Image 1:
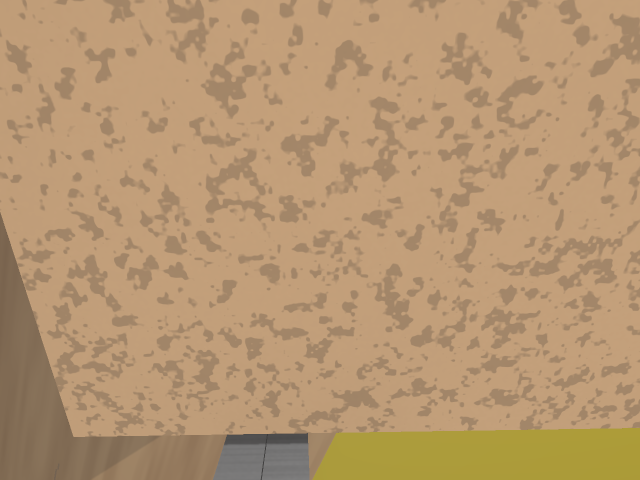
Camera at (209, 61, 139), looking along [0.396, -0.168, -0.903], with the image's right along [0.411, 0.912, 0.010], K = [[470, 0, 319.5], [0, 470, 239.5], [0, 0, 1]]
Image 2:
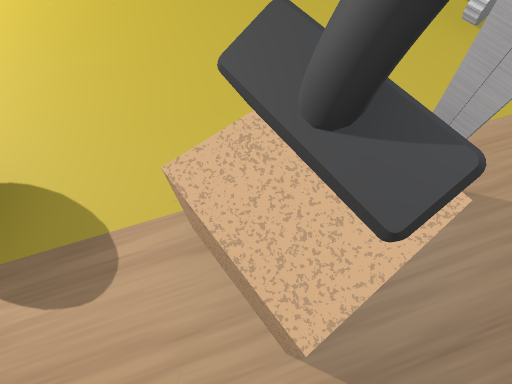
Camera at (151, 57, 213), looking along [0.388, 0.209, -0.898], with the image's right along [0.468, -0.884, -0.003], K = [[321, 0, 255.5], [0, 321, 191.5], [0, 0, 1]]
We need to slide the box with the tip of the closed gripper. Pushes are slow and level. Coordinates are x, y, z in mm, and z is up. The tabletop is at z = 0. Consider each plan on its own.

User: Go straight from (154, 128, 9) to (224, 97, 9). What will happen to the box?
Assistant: It slides, and turns clockwise by about 25° (seen from above).

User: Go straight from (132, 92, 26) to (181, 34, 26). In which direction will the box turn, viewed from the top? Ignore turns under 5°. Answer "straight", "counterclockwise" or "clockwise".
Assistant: counterclockwise

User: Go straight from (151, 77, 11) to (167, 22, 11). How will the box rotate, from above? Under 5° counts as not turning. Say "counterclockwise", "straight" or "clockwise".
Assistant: counterclockwise
